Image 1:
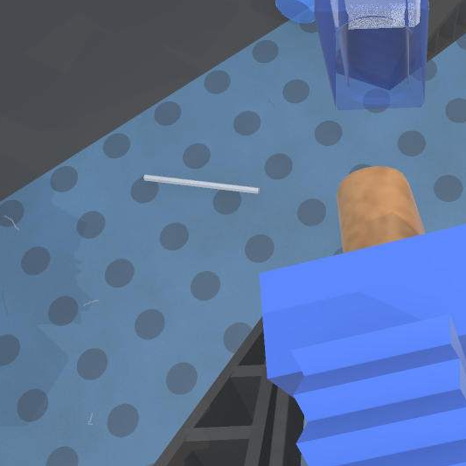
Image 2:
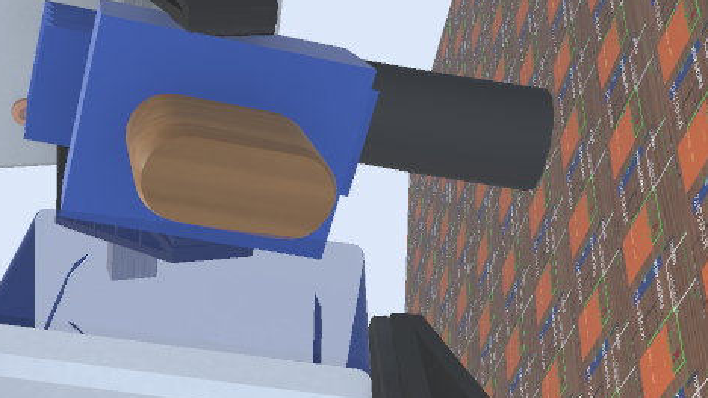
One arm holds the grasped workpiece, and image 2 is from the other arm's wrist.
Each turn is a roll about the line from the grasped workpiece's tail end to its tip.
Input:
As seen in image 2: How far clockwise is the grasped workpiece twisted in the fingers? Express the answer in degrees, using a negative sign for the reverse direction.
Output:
+10
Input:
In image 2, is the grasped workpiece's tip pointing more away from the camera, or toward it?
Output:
Toward
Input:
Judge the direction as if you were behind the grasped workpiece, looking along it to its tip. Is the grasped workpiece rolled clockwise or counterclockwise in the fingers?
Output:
Counterclockwise
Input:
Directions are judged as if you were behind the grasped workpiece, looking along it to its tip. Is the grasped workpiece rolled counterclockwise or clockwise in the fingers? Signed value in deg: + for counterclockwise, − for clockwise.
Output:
+10
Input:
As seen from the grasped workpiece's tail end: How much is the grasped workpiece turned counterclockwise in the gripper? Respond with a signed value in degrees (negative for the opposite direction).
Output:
+10
